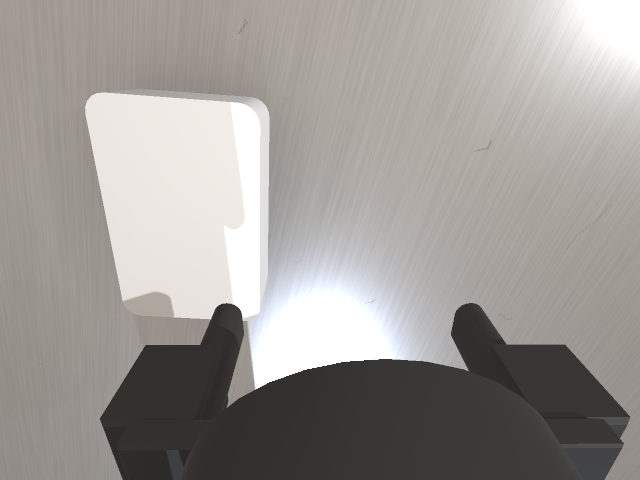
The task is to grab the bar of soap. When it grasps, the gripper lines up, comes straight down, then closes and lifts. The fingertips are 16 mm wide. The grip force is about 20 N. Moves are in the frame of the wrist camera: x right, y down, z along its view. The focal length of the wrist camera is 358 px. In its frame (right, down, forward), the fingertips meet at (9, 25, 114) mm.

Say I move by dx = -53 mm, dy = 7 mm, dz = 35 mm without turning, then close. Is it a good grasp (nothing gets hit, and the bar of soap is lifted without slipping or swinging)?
No

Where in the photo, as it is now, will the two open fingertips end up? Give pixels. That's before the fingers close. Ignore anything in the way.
(134, 317) and (293, 317)

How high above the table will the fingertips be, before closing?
16 mm
